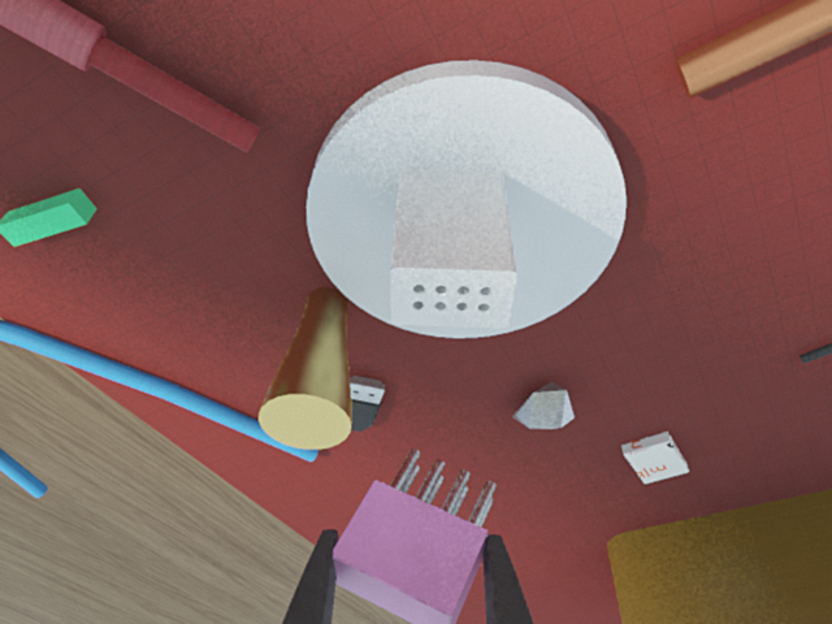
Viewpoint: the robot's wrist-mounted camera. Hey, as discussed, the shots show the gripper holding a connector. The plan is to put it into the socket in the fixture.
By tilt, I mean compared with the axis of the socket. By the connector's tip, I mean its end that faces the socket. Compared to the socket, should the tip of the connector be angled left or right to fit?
Left.
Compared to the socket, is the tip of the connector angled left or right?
Right.
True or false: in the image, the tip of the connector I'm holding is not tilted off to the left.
True
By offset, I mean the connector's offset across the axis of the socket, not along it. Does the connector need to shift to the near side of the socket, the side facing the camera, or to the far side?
near
